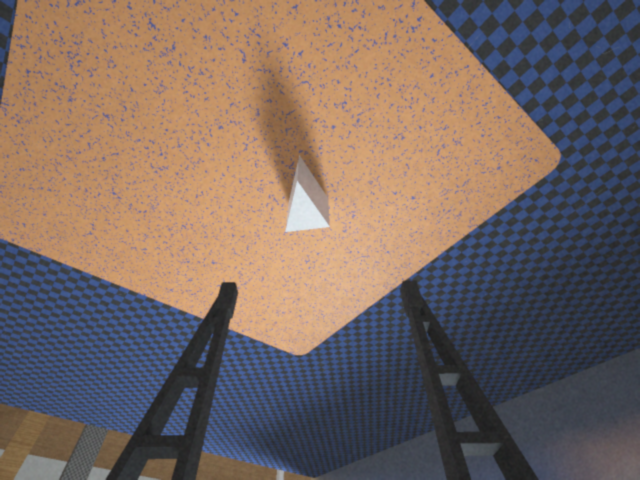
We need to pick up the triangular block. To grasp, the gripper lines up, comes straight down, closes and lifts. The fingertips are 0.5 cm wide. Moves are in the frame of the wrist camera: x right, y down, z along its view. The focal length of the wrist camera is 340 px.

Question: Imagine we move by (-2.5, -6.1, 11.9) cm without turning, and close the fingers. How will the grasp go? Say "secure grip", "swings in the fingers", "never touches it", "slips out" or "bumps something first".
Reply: secure grip

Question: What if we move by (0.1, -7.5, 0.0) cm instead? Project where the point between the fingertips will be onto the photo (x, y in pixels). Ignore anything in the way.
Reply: (321, 121)

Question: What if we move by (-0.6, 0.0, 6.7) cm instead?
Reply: (310, 272)
